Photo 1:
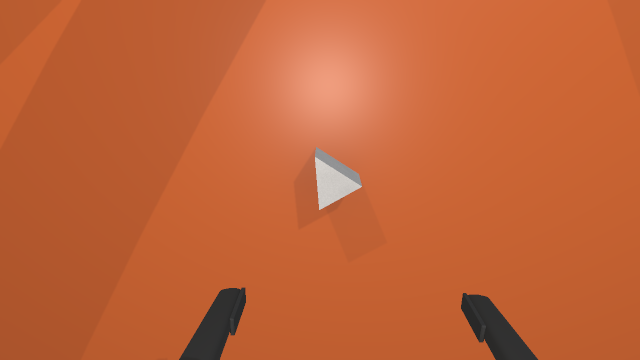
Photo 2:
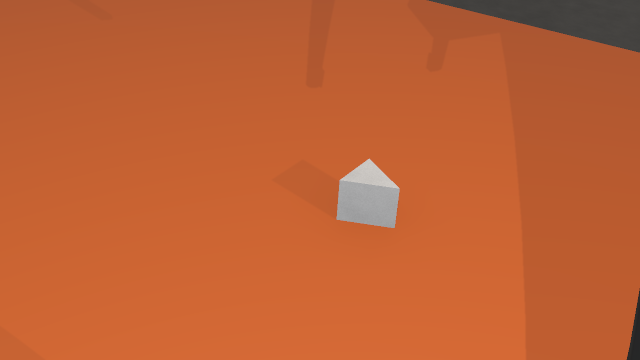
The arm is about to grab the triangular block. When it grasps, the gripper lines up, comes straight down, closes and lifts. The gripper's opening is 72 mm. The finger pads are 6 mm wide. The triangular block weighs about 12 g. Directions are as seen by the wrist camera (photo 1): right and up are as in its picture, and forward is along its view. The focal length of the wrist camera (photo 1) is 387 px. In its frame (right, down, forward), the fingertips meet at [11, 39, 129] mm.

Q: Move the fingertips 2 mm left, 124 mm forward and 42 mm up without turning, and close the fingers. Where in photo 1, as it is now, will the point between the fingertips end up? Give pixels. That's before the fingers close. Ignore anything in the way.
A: [334, 176]

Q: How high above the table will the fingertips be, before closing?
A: 9 mm

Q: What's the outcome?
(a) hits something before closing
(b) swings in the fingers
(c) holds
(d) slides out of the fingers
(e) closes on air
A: c

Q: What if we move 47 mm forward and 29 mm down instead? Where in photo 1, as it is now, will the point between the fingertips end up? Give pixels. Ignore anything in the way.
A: [344, 329]

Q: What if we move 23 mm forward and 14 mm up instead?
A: [348, 243]

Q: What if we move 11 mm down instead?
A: [353, 330]

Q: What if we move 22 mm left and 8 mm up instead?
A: [286, 272]
